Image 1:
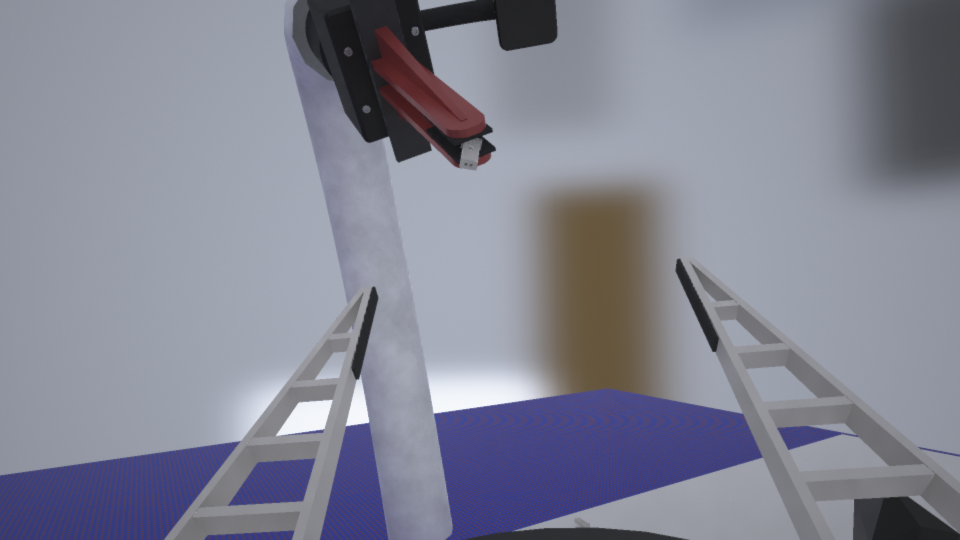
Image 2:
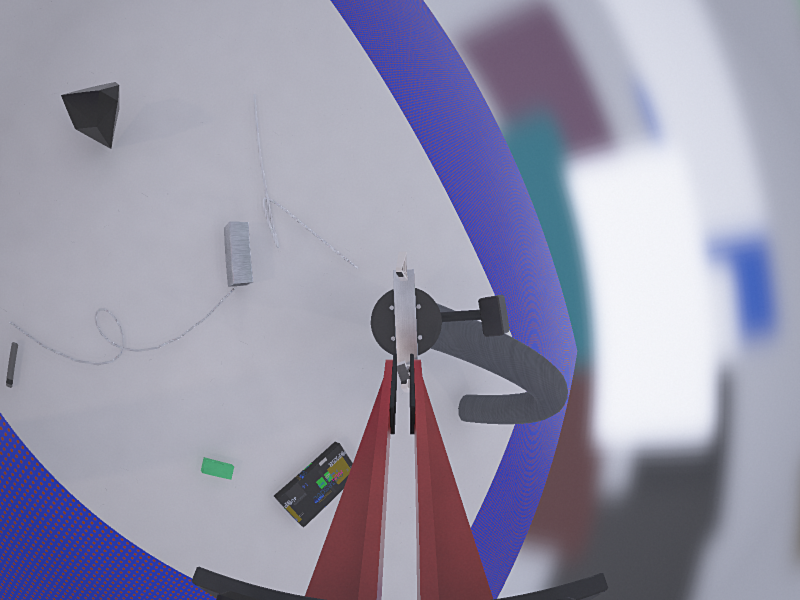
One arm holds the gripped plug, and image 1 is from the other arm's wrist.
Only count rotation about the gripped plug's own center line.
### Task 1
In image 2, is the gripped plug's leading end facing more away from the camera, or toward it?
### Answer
away
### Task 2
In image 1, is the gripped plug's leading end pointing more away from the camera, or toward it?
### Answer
toward
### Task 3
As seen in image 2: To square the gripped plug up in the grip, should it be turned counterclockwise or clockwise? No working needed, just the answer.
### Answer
clockwise
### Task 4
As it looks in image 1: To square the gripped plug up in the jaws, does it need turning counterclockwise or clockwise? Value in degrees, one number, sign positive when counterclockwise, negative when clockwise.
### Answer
20
